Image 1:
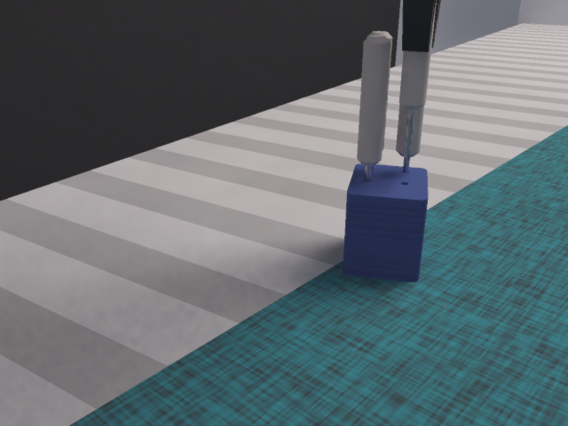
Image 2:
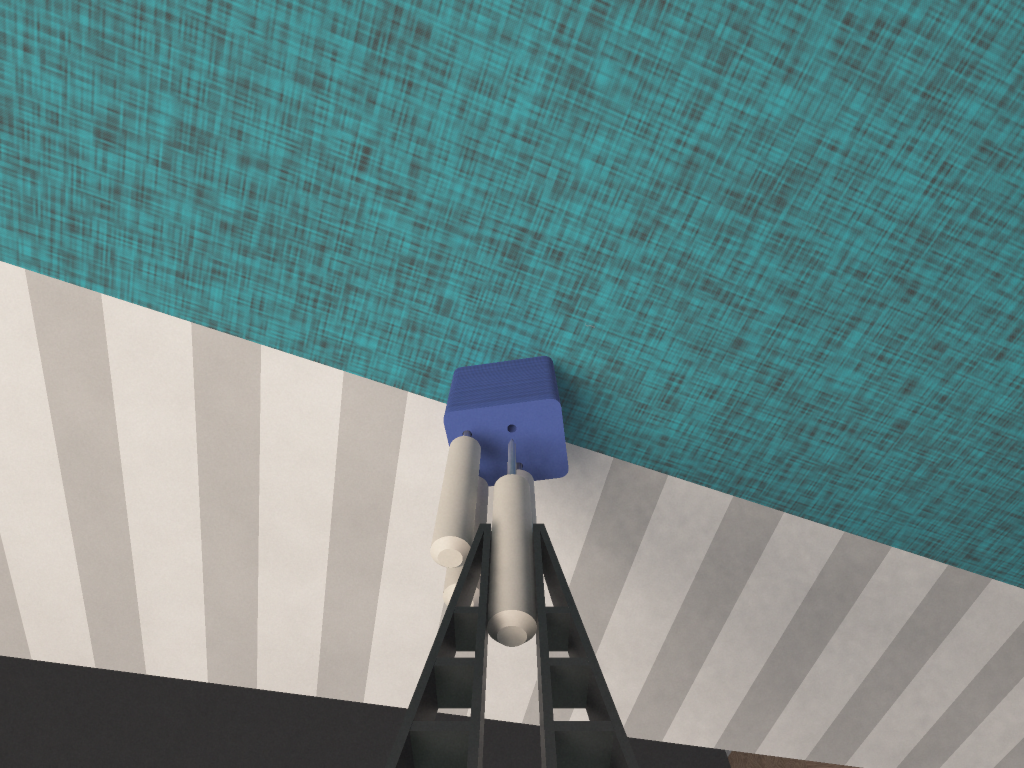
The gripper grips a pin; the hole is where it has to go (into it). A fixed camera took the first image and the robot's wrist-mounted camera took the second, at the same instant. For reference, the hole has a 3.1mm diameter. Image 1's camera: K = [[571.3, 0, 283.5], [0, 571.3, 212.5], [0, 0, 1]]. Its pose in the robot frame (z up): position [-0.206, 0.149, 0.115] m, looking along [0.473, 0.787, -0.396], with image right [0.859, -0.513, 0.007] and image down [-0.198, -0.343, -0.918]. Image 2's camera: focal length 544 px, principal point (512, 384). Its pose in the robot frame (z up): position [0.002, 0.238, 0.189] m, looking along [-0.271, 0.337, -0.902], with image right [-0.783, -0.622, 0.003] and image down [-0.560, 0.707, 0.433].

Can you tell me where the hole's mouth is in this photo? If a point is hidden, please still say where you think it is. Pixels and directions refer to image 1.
(404, 183)
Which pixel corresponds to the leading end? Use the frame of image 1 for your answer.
(406, 168)
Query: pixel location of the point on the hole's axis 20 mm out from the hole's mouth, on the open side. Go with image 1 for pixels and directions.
(409, 135)
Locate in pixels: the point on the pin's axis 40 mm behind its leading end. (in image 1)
(415, 65)
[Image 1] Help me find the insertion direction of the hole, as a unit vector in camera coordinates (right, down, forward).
[-0.01, 0.92, 0.40]
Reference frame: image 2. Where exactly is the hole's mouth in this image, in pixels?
(511, 428)
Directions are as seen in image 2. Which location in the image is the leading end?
(511, 438)
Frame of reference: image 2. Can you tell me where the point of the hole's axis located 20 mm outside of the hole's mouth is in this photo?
(512, 463)
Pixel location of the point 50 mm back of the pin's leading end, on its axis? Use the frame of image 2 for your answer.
(511, 551)
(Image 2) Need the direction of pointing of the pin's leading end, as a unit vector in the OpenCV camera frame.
[0.00, -0.43, 0.90]
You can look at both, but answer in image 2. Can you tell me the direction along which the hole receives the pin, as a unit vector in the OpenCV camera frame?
[0.00, -0.43, 0.90]
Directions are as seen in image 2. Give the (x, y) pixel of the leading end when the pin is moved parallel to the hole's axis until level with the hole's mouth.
(511, 428)
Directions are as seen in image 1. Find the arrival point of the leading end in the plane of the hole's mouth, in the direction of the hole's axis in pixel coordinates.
(404, 183)
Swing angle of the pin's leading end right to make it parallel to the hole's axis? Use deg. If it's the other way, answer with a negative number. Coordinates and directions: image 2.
0
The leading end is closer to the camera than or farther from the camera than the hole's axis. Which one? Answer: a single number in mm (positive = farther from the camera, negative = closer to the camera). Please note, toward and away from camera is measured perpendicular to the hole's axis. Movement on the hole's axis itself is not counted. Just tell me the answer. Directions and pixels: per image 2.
0.1
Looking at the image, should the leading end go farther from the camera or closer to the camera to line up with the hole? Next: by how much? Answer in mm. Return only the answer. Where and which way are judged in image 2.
closer, 0.1 mm
